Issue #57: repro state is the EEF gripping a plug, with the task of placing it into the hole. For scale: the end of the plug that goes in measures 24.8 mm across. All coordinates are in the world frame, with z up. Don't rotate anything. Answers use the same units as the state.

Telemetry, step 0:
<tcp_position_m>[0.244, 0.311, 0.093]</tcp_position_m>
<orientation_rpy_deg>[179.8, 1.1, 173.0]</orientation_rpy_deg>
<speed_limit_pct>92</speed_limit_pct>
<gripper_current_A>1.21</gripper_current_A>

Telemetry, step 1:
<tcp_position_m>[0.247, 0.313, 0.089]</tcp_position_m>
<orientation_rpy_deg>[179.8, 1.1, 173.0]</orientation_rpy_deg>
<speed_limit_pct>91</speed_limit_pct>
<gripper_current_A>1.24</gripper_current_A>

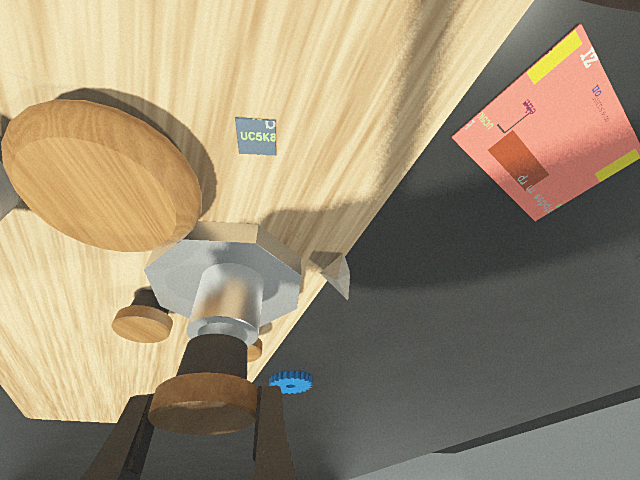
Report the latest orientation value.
[179.8, 1.1, 173.0]
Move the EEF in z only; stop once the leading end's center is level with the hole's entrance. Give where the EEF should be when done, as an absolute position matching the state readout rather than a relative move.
[0.247, 0.313, 0.066]
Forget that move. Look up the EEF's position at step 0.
[0.244, 0.311, 0.093]
